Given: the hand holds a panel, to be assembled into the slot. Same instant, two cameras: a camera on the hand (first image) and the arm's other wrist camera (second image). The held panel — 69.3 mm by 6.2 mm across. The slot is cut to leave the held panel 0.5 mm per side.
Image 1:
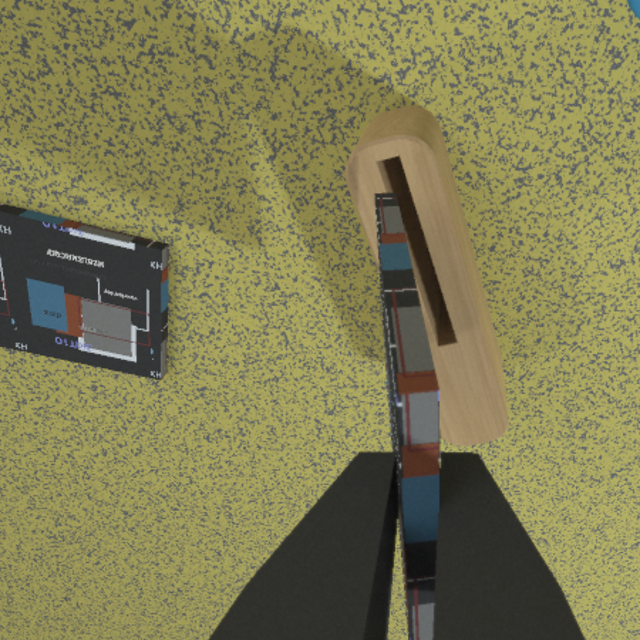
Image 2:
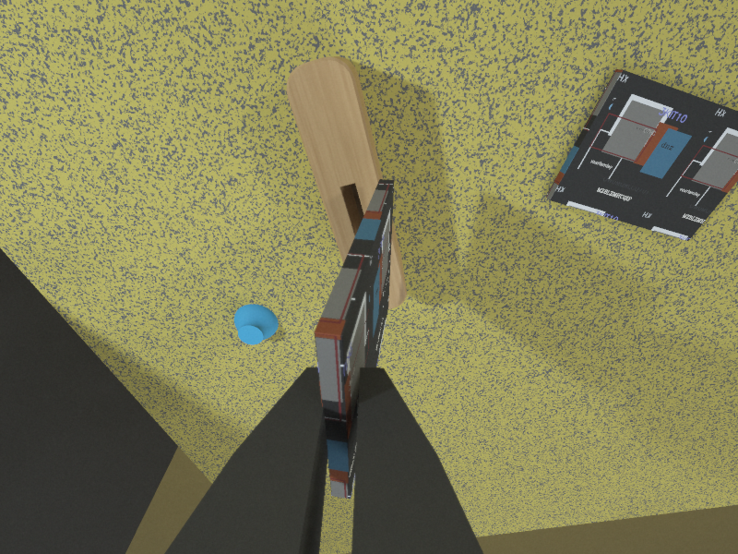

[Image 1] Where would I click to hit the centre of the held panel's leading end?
(391, 298)
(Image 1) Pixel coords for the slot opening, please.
(420, 260)
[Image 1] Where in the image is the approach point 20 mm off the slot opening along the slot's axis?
(416, 289)
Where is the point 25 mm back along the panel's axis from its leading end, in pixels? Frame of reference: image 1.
(396, 339)
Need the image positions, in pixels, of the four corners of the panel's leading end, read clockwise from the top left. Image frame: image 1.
(374, 193), (395, 192), (404, 386), (386, 387)
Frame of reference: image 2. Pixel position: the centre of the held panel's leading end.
(384, 250)
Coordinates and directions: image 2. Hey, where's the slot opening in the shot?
(366, 249)
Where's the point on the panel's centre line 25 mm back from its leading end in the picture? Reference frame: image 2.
(376, 279)
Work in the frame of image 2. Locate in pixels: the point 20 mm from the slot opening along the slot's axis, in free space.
(366, 269)
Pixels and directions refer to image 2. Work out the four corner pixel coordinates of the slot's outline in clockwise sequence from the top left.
(340, 187), (355, 183), (388, 301), (376, 304)
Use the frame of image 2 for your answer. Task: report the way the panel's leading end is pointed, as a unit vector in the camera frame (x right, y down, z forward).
[0.17, -0.55, 0.82]
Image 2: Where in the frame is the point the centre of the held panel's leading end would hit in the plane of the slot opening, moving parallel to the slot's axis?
(383, 237)
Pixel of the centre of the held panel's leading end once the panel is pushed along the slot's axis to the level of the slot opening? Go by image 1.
(395, 278)
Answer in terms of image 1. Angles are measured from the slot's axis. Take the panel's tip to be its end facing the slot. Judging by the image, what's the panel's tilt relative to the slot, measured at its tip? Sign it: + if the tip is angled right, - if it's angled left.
-9°
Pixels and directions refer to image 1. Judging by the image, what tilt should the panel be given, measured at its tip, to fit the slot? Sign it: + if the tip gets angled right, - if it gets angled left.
9°
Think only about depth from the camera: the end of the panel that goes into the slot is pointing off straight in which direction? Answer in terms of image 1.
Away from the camera
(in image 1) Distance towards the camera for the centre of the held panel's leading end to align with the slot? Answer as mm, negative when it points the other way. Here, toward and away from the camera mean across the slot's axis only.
+8.4
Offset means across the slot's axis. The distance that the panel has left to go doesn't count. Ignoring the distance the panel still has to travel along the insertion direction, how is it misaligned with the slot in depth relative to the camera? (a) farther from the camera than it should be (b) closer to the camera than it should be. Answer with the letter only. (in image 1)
a
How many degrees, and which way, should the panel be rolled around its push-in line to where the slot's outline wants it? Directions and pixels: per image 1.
15° counterclockwise.
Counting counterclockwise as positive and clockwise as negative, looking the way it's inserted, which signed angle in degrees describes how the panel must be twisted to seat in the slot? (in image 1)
15°
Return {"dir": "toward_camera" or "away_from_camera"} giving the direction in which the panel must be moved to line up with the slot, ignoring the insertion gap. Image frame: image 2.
{"dir": "away_from_camera"}
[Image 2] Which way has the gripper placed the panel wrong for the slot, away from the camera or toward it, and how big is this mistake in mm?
Toward the camera, 6.6 mm.
